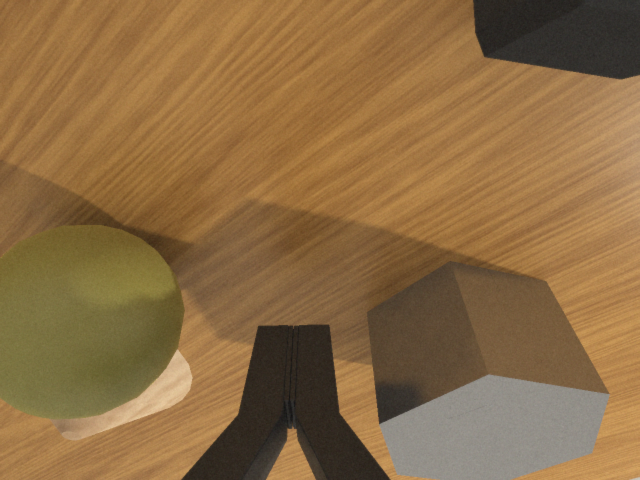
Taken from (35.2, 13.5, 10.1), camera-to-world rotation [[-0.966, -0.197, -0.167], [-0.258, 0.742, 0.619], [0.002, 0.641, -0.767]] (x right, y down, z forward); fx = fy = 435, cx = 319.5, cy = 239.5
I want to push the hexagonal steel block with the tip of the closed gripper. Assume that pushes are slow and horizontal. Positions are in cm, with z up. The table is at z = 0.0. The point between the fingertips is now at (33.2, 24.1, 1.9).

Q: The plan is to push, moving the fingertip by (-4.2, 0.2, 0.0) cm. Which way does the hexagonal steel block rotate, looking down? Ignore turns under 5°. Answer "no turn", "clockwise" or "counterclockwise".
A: no turn
